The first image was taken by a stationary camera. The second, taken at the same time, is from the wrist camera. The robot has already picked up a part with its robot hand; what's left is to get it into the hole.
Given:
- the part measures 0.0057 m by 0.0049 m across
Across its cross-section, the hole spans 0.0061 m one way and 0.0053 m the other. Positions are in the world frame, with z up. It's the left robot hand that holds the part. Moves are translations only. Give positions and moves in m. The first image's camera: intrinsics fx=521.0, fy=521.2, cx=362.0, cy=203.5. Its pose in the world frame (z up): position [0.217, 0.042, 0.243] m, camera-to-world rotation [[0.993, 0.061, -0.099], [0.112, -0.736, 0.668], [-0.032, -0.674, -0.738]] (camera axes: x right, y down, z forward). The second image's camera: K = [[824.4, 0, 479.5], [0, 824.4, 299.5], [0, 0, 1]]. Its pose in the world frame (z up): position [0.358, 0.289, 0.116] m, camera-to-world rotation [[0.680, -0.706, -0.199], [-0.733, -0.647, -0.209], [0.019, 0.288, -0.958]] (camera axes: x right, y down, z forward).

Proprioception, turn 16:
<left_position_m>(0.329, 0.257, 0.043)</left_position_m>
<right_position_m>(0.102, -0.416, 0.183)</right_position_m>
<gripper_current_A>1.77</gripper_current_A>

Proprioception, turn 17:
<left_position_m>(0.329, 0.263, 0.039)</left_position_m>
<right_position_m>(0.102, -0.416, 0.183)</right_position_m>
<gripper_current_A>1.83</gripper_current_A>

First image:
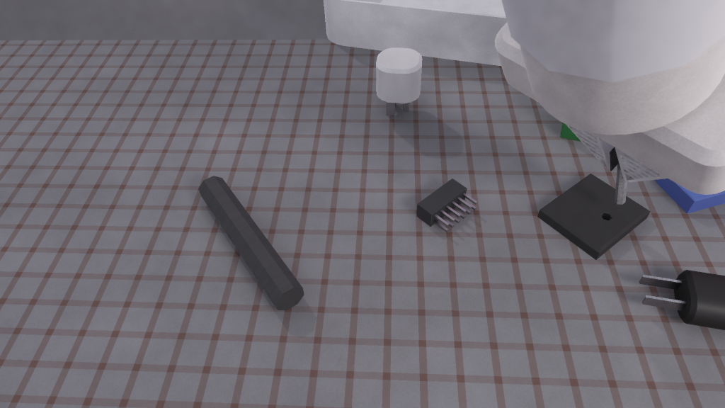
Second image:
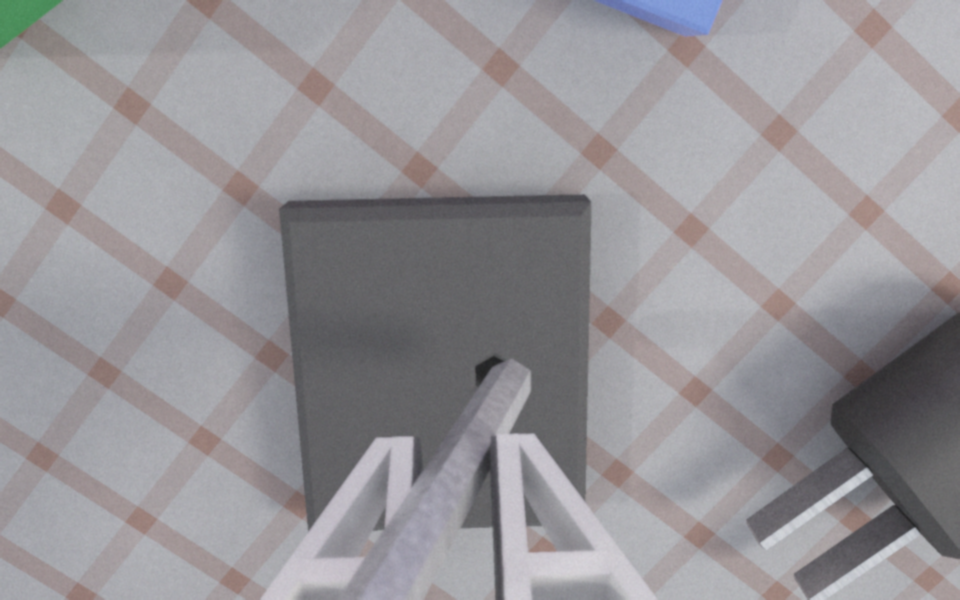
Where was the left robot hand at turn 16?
(0.329, 0.257, 0.043)

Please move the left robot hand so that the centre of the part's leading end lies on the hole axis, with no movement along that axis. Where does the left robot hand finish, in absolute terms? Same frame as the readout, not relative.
(0.325, 0.262, 0.039)
